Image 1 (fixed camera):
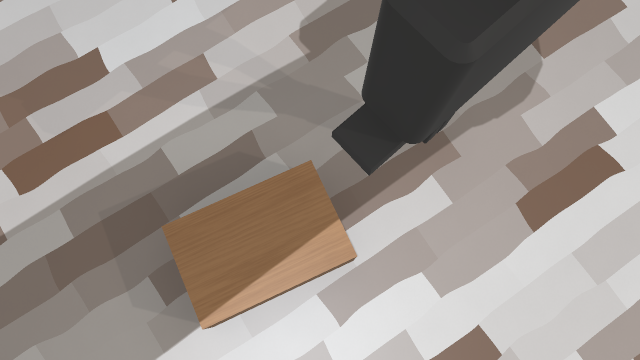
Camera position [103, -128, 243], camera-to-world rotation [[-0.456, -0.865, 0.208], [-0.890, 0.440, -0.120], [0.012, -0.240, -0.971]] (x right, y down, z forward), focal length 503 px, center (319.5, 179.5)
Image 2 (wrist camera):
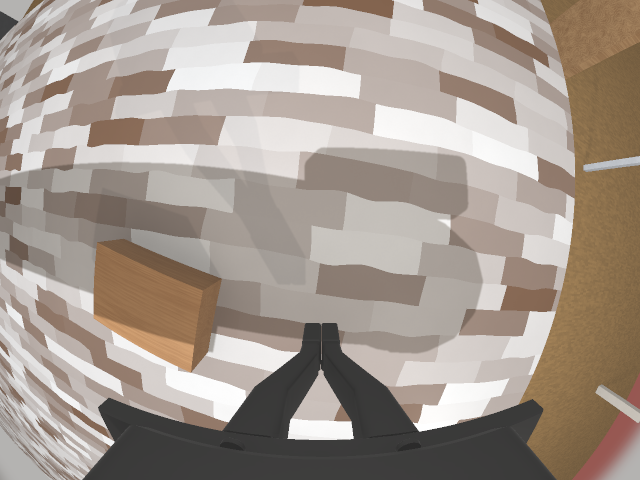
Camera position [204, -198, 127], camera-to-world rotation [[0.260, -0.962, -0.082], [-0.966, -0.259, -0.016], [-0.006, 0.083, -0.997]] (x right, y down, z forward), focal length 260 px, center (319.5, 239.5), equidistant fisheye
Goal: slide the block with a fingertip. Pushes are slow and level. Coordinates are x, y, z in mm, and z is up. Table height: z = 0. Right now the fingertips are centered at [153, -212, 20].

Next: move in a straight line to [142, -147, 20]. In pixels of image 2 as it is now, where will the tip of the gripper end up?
[185, 315]

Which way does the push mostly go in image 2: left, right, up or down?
left

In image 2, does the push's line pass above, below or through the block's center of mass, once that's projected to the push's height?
Through it

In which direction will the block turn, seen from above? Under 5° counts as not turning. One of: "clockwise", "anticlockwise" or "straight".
straight
